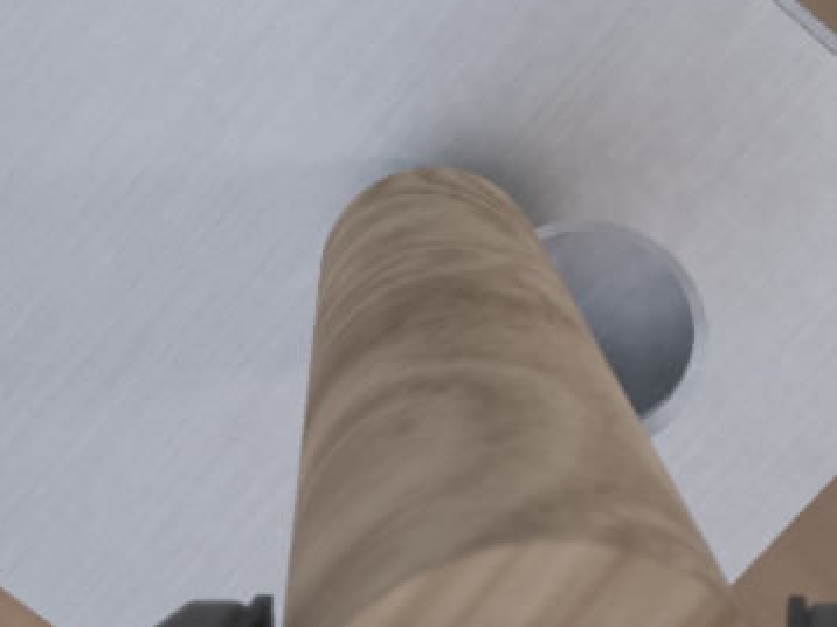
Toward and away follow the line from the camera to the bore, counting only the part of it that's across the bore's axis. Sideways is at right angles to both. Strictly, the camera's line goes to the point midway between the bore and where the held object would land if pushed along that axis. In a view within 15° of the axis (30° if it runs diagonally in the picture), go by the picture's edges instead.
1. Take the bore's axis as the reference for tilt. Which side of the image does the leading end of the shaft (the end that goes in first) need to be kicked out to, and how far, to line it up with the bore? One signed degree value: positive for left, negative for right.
-10.0°
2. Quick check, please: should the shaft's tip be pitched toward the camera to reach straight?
Yes
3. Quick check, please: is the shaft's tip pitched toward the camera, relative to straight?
No
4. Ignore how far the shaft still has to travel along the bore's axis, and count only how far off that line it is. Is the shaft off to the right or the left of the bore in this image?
The left
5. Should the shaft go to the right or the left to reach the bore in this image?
The right
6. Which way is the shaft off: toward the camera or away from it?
Toward the camera, 2.8 mm.
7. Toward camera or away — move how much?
2.8 mm away from the camera.
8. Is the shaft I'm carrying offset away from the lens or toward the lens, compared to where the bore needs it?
It's offset toward the lens.
